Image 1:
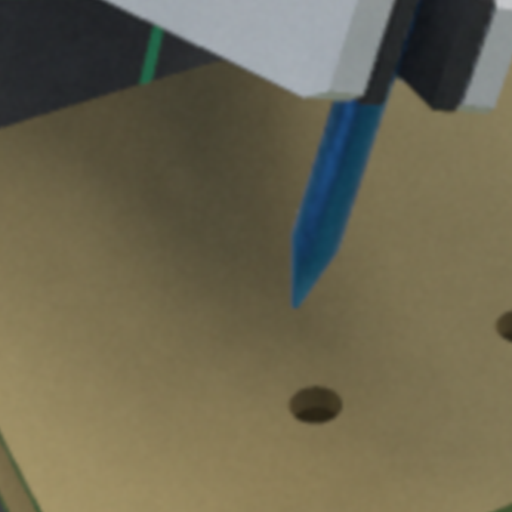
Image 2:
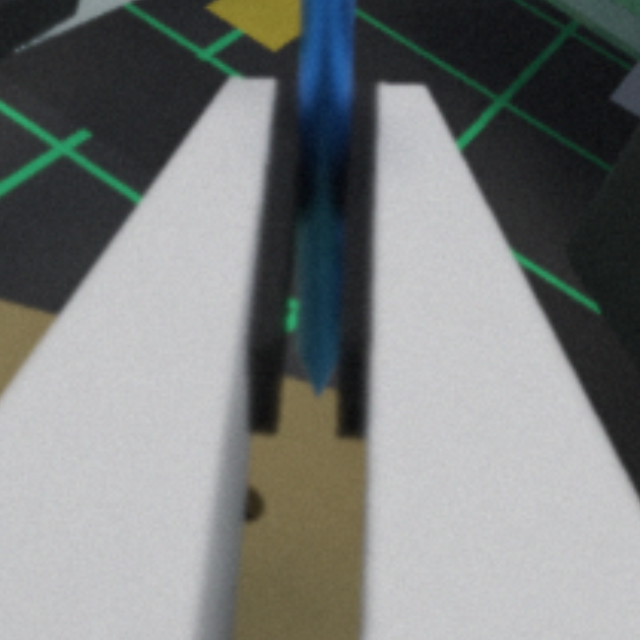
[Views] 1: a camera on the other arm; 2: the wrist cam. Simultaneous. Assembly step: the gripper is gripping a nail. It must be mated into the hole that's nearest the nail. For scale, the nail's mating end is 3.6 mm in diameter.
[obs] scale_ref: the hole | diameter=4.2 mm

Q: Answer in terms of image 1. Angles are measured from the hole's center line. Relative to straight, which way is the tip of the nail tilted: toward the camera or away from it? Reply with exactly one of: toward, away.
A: toward
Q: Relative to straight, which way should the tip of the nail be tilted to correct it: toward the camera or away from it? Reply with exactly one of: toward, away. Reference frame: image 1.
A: away
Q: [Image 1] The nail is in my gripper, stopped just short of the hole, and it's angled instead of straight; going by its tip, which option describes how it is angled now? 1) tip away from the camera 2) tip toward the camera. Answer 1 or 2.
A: 2
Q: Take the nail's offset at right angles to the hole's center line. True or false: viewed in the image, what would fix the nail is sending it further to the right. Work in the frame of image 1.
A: True
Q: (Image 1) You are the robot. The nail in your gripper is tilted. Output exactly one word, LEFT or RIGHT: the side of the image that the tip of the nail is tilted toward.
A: LEFT
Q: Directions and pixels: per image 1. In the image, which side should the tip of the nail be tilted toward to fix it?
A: Right
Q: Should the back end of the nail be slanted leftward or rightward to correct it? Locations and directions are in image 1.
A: It should be slanted leftward.
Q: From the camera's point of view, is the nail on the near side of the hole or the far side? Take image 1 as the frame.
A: The near side.
